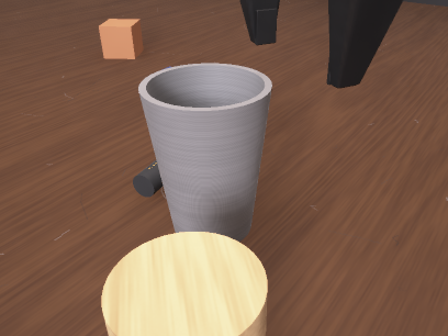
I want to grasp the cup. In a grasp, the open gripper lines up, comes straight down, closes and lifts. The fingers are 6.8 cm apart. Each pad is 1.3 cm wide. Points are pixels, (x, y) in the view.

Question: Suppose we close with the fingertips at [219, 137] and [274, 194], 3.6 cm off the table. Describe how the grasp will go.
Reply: It's held firmly, and lifts cleanly.
